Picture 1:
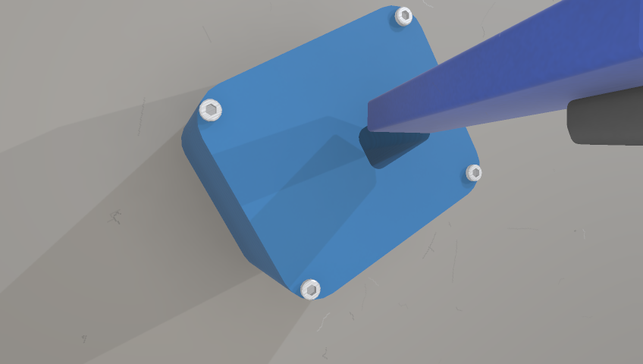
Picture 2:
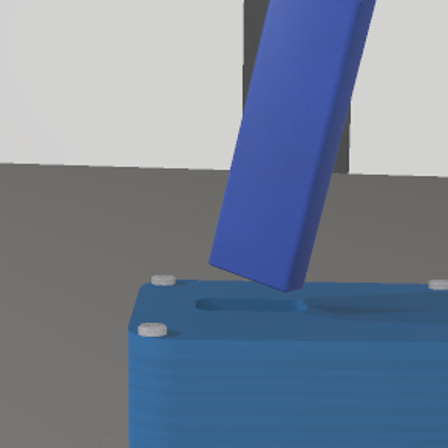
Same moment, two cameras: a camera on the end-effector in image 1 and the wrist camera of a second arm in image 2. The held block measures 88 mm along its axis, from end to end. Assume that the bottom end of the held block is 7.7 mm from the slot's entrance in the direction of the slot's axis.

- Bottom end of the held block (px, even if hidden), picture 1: (400, 117)
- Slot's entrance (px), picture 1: (395, 134)
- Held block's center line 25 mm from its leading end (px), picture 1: (438, 105)
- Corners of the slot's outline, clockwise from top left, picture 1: (354, 132), (415, 97), (433, 135), (374, 173)
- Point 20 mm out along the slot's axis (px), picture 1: (435, 125)
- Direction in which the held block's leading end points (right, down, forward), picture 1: [-0.17, -0.04, 0.98]
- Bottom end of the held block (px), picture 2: (255, 276)
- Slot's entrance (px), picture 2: (251, 304)
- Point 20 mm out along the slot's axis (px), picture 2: (252, 220)
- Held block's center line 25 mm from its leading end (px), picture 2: (280, 171)
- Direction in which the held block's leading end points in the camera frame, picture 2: [-0.26, 0.93, 0.27]
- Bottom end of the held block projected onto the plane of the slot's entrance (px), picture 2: (254, 309)
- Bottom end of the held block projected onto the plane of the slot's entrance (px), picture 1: (387, 120)

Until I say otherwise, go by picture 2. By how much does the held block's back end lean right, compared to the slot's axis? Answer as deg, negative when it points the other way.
12

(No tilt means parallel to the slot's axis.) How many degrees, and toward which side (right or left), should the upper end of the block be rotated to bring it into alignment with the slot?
12° to the left

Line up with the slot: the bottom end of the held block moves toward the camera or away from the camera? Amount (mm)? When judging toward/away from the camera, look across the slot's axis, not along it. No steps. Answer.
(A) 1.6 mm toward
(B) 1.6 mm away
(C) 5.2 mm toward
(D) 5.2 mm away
D

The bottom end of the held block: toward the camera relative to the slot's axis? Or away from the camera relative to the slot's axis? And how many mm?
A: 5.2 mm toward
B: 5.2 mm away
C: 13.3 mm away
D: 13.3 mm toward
A

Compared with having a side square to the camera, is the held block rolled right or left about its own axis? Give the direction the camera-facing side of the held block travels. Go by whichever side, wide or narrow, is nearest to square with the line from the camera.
Left

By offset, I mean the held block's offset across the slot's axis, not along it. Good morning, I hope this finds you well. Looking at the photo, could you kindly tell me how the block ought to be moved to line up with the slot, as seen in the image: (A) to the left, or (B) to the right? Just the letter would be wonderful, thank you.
A

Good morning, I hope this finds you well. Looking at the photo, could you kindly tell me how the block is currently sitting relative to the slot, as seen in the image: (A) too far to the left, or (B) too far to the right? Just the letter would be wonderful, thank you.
B

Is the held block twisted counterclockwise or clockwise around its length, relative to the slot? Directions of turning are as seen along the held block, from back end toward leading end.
Clockwise

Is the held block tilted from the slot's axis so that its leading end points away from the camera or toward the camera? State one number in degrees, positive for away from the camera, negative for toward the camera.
3
